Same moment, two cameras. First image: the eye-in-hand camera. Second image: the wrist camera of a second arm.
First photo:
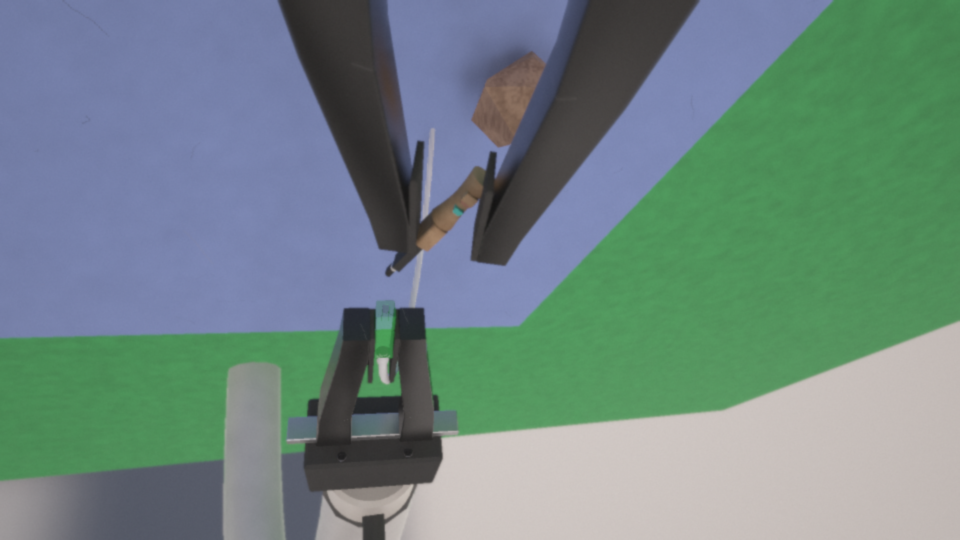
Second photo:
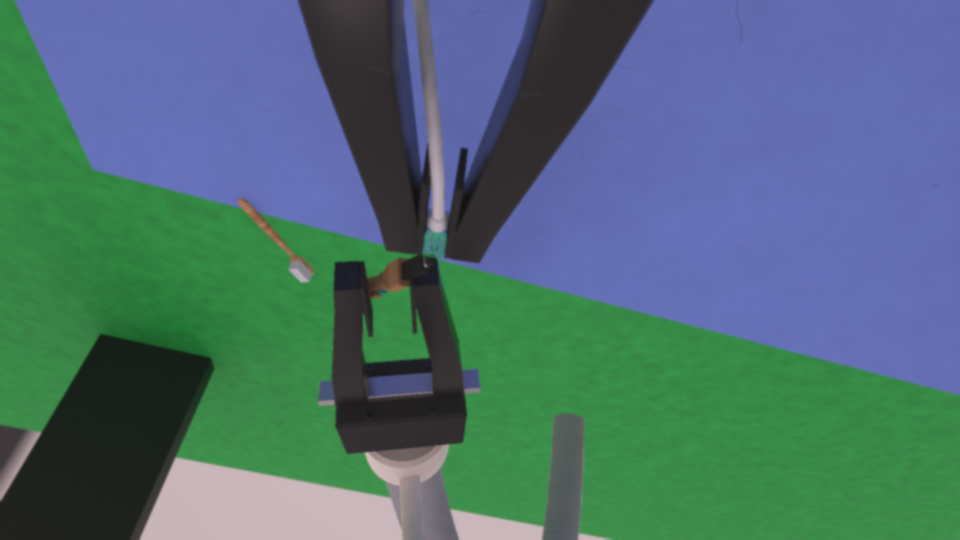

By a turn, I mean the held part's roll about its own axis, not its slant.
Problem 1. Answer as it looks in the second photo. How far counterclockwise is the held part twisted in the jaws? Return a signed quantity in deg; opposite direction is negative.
0.3
